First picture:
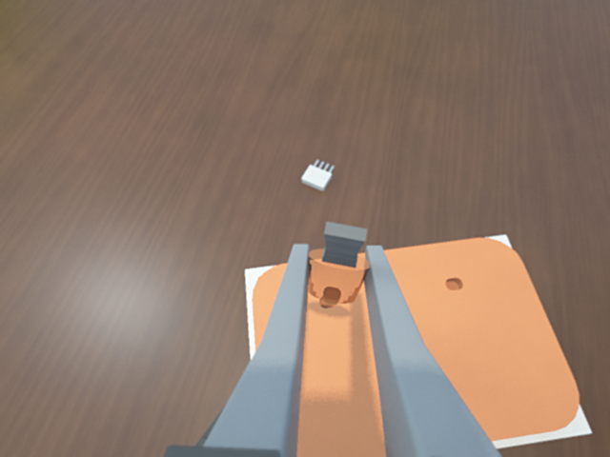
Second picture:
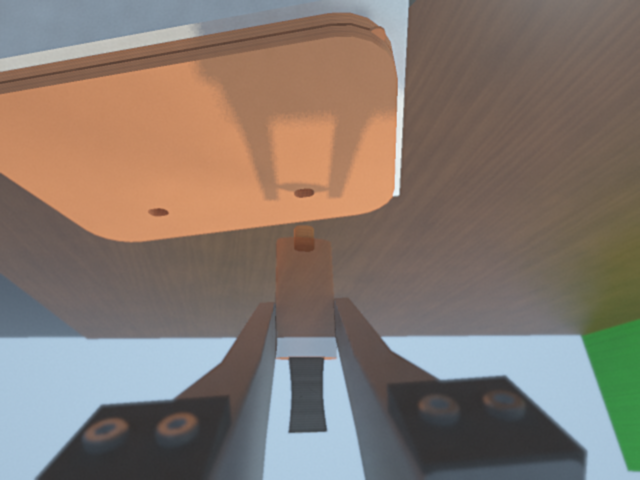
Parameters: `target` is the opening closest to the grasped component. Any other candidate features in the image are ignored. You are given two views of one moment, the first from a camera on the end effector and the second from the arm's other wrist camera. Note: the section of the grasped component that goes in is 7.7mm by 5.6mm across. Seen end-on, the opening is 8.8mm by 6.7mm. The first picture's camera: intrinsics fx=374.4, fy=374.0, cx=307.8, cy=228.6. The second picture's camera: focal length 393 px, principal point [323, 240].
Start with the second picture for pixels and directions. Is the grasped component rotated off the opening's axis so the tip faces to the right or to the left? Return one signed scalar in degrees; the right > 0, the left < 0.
1.2
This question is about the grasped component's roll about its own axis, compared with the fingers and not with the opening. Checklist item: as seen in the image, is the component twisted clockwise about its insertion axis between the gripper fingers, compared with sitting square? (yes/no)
Yes
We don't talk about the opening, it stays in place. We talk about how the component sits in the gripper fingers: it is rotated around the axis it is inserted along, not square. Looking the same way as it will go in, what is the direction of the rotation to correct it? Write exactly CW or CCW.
CCW
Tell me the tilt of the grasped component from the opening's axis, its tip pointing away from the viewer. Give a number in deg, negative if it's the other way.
2.5
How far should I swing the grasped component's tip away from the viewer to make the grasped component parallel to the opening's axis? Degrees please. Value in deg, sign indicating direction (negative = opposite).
-2.5
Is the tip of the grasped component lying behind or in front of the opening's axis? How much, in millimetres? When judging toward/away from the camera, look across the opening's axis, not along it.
In front, 4.5 mm
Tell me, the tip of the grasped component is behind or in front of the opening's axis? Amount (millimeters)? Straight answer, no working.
In front, 4.5 mm
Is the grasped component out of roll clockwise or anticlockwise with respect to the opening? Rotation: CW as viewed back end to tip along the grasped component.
Clockwise
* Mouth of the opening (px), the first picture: [328, 301]
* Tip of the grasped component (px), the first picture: [331, 298]
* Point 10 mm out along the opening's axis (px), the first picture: [328, 295]
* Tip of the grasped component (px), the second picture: [304, 229]
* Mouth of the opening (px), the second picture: [304, 193]
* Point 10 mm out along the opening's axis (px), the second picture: [305, 213]
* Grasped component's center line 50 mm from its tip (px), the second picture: [306, 358]
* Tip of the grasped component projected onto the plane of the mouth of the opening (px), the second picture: [302, 187]
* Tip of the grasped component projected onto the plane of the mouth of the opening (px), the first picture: [329, 310]
